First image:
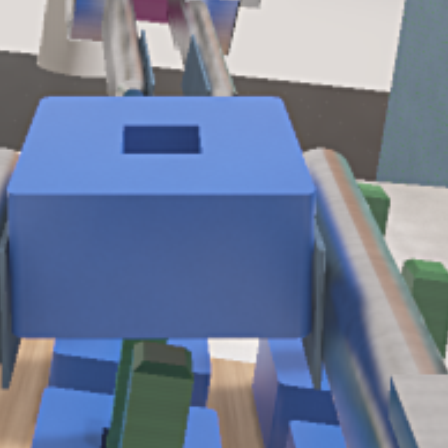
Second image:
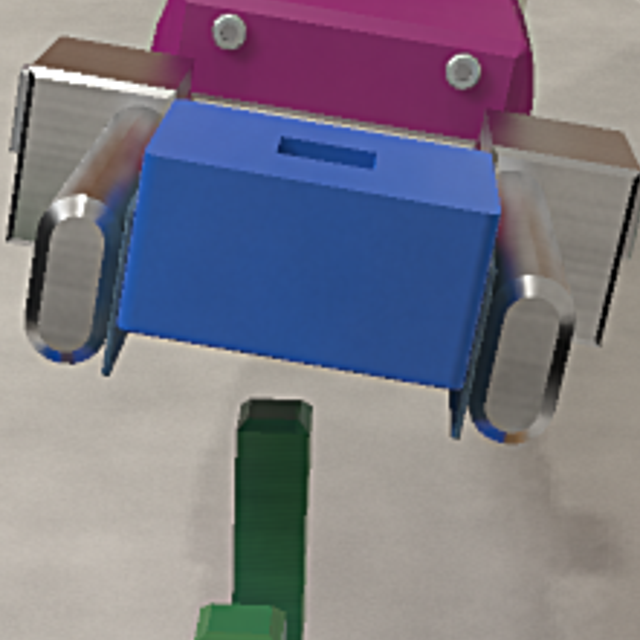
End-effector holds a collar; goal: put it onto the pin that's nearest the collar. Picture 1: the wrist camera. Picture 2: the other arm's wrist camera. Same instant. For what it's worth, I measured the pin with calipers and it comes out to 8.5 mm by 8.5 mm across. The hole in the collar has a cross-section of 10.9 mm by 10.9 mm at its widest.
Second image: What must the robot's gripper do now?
Swing the collar's back end 9° left and 6° closer to the camera, pivoting on its bottom. Shift the collar 2 mm left and 2 mm farther from the camera. Then push it straight on.
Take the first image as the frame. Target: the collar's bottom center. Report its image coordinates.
(161, 266)
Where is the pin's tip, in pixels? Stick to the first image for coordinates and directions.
(164, 353)
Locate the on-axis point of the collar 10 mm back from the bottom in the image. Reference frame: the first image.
(161, 200)
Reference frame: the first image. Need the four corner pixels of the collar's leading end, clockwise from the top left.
(44, 210), (278, 210), (313, 339), (9, 339)
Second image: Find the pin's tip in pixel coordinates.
(275, 408)
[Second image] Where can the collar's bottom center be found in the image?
(295, 320)
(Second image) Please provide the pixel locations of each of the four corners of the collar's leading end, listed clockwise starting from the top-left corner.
(149, 255), (457, 310), (463, 393), (114, 330)
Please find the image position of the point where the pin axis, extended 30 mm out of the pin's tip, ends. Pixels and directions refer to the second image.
(282, 158)
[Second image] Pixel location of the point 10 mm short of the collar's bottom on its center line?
(312, 234)
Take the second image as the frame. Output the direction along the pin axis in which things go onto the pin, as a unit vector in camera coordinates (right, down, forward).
[0.01, 0.88, 0.47]
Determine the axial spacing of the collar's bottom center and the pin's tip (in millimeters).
12
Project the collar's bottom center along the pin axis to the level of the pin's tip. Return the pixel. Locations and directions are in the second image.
(292, 415)
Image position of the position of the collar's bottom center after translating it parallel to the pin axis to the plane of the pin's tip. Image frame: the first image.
(149, 345)
